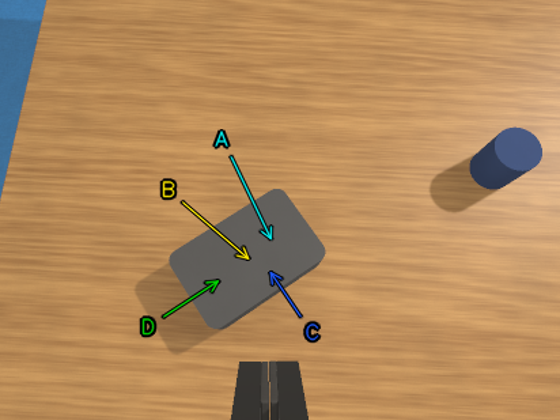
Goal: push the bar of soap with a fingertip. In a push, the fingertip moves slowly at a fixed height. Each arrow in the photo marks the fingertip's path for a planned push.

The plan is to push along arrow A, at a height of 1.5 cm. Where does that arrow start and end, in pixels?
From [231, 156] to [270, 238]

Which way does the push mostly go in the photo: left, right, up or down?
down

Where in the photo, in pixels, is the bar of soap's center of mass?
[248, 259]

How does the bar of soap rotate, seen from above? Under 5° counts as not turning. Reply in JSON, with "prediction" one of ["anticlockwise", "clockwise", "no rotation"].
{"prediction": "clockwise"}
